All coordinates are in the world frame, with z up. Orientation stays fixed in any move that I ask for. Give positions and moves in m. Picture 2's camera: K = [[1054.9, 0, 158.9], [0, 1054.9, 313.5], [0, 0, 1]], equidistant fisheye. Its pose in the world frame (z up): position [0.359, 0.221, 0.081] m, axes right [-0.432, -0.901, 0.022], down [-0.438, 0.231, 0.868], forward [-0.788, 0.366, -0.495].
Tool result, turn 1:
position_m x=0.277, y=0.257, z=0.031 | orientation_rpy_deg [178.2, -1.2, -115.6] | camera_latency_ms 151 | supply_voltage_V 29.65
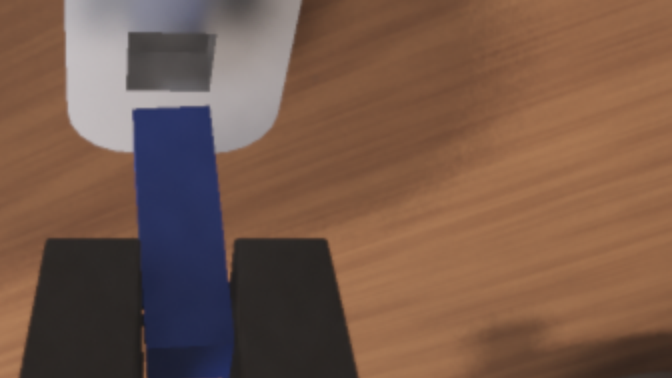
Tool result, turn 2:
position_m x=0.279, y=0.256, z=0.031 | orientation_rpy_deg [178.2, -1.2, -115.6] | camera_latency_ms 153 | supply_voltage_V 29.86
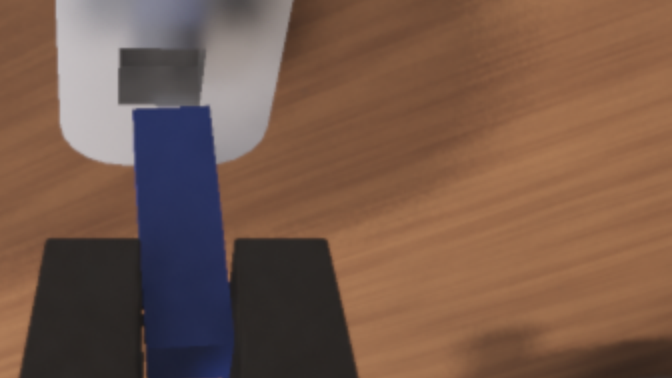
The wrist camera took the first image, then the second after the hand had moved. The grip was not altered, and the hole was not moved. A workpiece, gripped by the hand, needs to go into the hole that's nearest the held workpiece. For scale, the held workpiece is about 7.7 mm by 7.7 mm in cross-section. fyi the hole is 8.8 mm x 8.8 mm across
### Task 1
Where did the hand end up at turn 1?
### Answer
x=0.277, y=0.257, z=0.031
